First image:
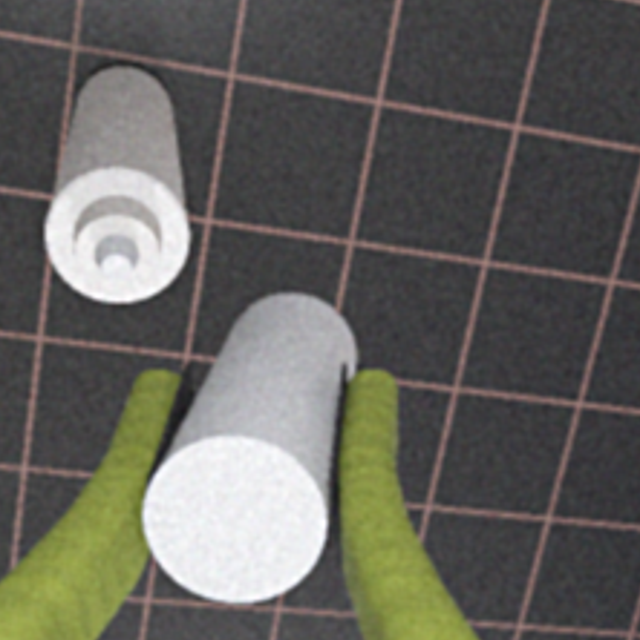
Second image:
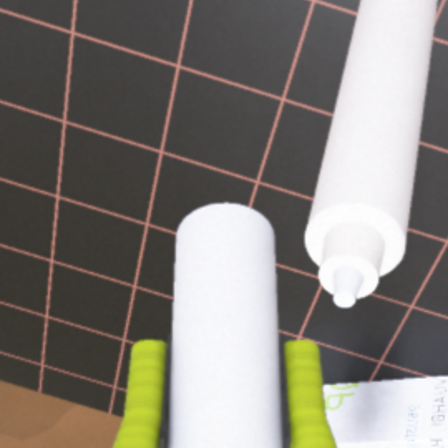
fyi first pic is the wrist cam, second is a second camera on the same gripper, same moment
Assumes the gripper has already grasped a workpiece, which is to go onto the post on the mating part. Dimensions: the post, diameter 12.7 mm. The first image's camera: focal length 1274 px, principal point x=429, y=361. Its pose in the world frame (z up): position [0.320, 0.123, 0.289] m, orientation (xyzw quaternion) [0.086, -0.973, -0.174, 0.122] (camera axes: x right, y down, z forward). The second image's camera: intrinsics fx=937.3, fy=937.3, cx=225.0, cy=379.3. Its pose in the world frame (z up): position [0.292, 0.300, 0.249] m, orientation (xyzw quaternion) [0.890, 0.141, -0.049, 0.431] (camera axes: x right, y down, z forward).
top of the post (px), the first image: x=116, y=268
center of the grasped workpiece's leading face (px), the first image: x=292, y=354
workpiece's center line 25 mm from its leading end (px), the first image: x=270, y=416
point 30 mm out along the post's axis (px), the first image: x=112, y=346
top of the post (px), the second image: x=344, y=299
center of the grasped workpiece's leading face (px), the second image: x=225, y=238
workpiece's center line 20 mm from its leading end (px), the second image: x=225, y=323
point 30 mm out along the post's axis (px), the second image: x=321, y=422
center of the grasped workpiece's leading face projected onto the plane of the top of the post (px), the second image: x=228, y=230
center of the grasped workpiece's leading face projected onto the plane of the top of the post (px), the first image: x=290, y=348

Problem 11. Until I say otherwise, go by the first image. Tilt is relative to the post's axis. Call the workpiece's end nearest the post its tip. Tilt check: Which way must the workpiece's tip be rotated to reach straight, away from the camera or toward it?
The tip must be rotated 4.7° toward the camera.

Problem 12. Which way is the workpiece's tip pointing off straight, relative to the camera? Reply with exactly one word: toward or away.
away

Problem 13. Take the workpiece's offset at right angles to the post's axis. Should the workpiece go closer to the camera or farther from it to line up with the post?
Closer

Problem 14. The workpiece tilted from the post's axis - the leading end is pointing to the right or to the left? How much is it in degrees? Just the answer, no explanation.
11.7° right

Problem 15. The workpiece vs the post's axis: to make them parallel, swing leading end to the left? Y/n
yes

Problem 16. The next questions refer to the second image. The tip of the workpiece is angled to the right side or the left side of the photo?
It is angled to the left side.

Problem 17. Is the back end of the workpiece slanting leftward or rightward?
It slants rightward.
